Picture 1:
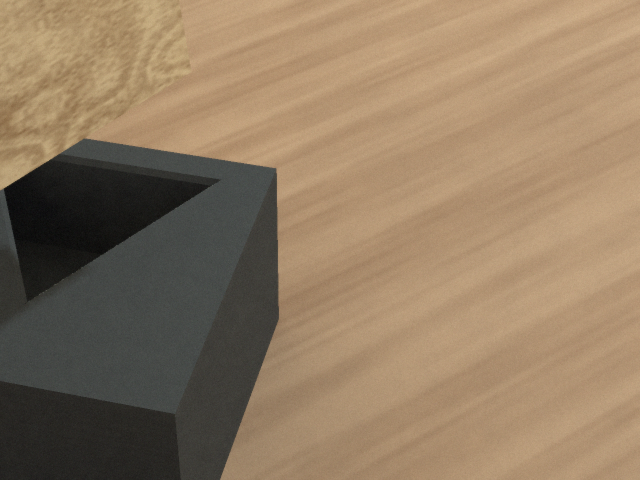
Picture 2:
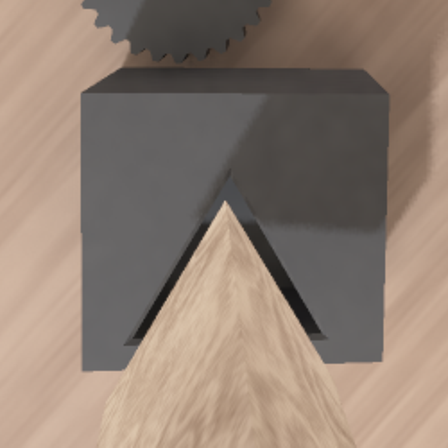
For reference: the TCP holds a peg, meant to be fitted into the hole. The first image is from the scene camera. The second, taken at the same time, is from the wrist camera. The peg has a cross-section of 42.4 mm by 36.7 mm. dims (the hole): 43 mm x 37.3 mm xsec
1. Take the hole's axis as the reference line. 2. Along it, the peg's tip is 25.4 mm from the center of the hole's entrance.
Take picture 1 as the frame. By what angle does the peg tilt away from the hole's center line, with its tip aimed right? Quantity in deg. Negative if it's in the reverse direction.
+5

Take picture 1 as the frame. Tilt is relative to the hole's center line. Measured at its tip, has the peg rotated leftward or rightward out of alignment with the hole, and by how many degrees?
Rightward, 5°

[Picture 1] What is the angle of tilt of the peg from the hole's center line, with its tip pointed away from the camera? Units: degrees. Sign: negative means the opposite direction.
-3

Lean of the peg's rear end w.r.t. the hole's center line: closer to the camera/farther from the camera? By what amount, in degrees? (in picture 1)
Farther, 3°

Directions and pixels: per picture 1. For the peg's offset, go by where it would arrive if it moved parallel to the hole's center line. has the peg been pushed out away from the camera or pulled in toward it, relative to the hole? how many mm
pulled in toward the camera, 3.4 mm
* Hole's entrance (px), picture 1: (78, 205)
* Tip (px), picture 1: (50, 105)
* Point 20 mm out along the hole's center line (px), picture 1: (66, 117)
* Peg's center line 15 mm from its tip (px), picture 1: (31, 28)
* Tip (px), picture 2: (224, 328)
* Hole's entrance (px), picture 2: (228, 285)
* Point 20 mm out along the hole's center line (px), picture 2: (222, 333)
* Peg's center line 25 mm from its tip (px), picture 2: (230, 418)
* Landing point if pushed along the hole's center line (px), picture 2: (231, 267)
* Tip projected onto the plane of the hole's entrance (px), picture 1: (67, 219)
